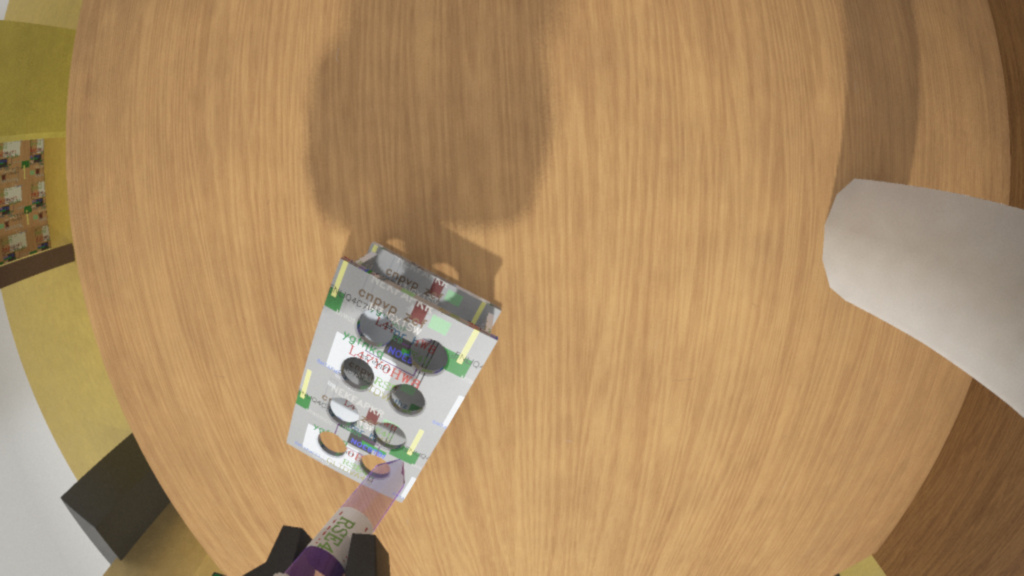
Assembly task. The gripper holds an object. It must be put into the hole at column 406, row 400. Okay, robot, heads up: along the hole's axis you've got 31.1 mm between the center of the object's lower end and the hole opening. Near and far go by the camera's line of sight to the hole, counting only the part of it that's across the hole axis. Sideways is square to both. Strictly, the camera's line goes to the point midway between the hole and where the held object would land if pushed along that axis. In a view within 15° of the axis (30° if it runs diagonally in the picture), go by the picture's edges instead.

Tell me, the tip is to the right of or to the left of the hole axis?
right
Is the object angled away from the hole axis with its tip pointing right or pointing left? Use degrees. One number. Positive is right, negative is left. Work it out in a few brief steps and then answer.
Tip at [400, 462]
50 mm back along its center line: [335, 547]
If it were straight, that would be at [360, 570]
The difference has a component of 30.9 px left
At about 3.6 px/mm, that's 30.9 / 3.6 = 8.6 mm
Its rear end leans asin(8.6 / 50) = 10° that way, so its tip points right
=> 10
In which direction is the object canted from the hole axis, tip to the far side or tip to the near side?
far side
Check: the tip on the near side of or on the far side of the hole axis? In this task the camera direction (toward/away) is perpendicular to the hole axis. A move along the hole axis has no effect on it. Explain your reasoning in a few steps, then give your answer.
Tip at [400, 462], hole at [406, 400]
Gap along the axis ≈ 31.1 mm
Pushed straight in, it lands at [418, 416]
Its miss has a component of 9.5 px to the far side
Scale that way ≈ 1.76 px/mm
Offset = 9.5 / 1.76 = 5.4 mm
=> far side
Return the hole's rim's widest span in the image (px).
37 px
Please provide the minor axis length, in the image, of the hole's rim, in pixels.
29 px
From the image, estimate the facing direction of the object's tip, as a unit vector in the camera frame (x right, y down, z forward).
[0.12, -0.11, 0.99]
